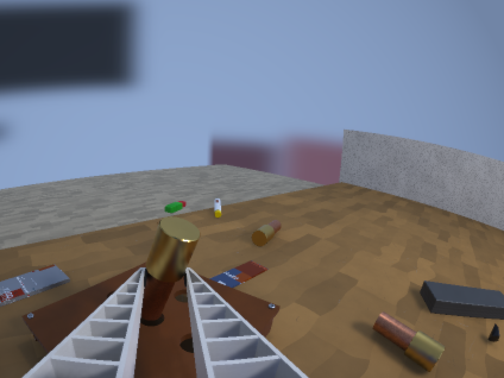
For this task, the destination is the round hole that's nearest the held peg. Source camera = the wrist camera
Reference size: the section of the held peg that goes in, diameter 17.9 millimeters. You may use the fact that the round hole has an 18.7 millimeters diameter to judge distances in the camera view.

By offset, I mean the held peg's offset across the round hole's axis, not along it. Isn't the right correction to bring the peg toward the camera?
No
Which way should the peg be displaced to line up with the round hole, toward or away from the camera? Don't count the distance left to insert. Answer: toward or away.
away
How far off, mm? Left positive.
1.7 mm
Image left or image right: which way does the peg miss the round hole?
Image left
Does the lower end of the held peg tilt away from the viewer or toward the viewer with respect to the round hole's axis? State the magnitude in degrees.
Away, 12°
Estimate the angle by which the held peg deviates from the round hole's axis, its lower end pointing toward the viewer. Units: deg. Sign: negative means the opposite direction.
-12
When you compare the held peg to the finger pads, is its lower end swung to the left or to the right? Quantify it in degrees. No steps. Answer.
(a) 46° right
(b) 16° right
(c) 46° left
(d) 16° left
d
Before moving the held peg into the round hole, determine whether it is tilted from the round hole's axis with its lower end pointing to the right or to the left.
Left
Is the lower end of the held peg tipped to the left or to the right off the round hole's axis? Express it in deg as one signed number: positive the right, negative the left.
-16
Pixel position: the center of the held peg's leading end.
(148, 310)
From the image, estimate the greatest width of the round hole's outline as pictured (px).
26 px
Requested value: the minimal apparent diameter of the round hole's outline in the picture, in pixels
16 px
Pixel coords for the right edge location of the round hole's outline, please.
(164, 317)
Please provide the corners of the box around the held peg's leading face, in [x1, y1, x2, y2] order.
[136, 300, 161, 320]
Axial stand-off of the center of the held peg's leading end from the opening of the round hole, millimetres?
9.4 mm
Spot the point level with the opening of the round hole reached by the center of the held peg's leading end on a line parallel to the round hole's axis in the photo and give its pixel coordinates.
(149, 320)
